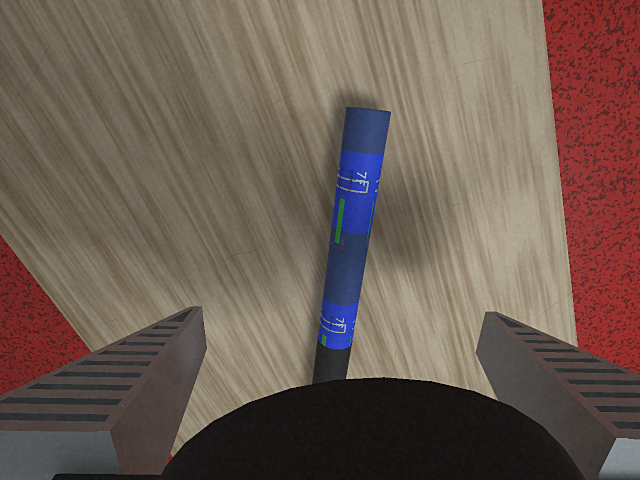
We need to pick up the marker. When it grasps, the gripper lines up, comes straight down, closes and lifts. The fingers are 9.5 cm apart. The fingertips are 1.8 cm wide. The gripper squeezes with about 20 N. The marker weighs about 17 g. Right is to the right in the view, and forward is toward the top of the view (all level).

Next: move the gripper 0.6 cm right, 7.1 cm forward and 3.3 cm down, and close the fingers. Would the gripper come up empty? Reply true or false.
false

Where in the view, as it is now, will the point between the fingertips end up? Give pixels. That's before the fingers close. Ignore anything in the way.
(358, 106)

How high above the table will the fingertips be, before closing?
0.8 cm
